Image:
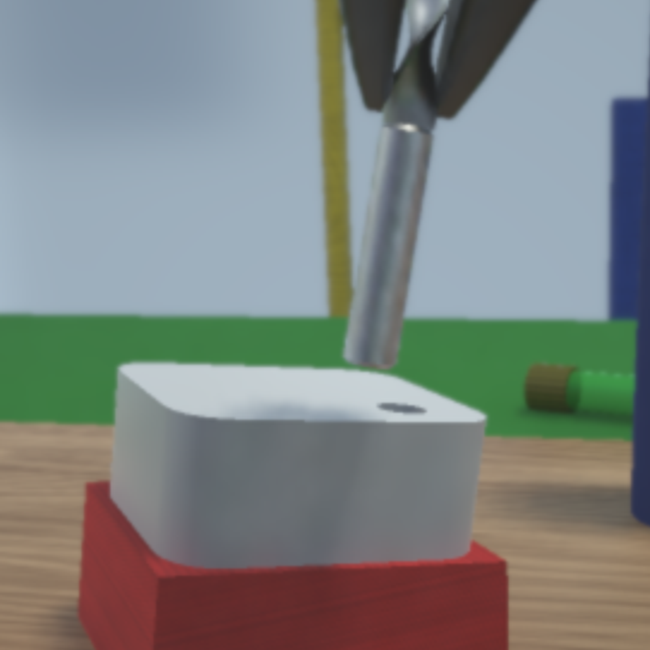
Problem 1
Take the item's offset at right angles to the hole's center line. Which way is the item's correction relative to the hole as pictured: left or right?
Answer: Right
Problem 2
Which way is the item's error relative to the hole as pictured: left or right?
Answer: Left
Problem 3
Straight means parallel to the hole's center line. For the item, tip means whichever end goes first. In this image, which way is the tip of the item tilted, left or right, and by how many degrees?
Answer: Left, 3 degrees
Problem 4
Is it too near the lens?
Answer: Yes
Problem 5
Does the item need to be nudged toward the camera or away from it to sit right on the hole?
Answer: Away from it
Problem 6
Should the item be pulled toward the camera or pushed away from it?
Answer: pushed
